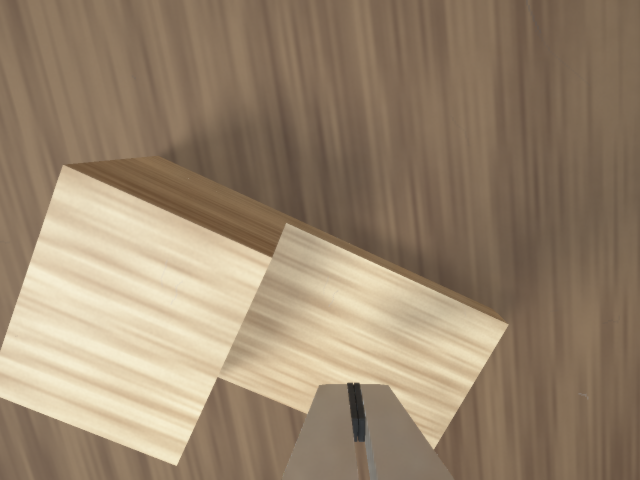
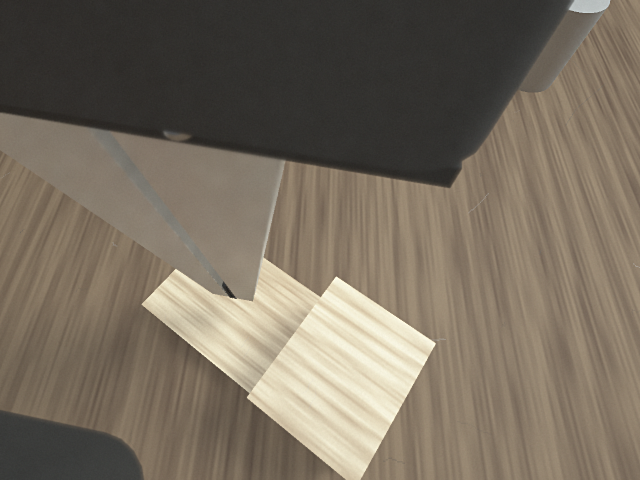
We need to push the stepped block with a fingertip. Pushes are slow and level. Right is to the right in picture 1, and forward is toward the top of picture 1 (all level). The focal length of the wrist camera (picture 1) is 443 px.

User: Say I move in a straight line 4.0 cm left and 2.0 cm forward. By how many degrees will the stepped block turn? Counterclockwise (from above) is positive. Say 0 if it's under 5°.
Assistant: 0

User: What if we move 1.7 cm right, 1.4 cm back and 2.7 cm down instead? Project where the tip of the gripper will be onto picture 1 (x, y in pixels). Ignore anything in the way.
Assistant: [395, 384]

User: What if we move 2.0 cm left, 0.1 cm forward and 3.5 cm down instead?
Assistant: [288, 336]
